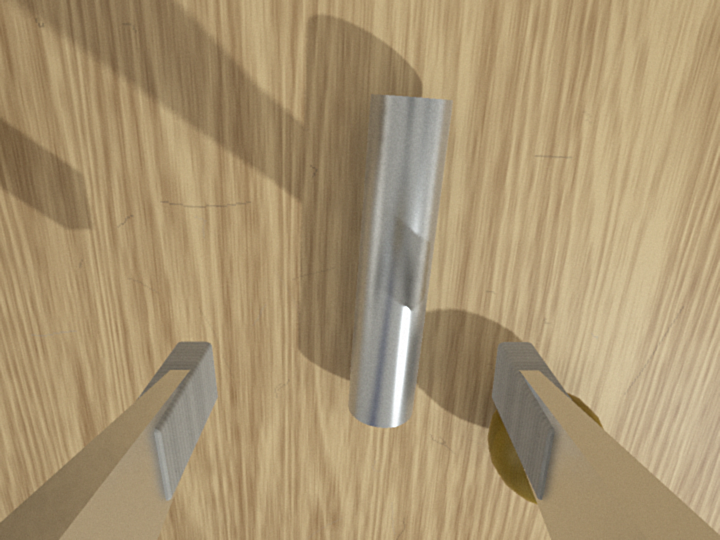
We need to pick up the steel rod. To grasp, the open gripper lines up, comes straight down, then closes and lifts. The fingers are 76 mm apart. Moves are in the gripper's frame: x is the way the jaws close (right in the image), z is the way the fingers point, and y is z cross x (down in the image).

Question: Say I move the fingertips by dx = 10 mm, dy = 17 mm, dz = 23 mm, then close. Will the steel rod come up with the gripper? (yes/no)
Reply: no
